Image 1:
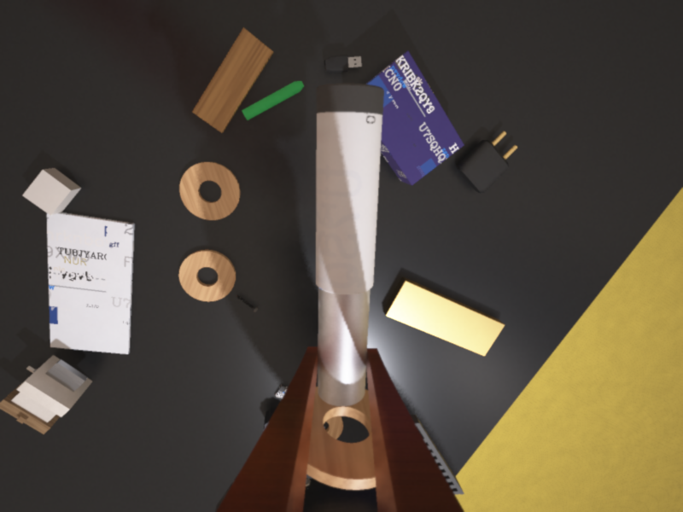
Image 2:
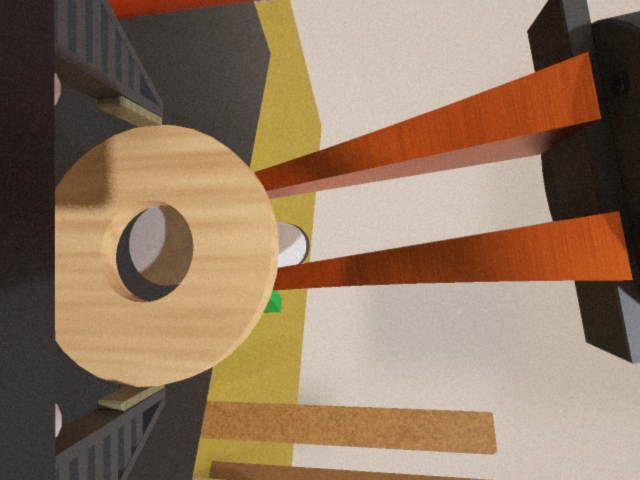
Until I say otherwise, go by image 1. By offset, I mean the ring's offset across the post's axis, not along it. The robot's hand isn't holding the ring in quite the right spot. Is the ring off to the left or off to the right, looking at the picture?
It's off to the right.
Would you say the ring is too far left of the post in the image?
No
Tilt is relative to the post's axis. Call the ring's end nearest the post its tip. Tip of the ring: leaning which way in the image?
Right
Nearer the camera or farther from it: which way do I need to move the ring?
Farther from it.
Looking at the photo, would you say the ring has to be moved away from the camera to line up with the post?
Yes
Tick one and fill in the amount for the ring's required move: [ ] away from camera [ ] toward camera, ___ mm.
Away from camera, 5.2 mm
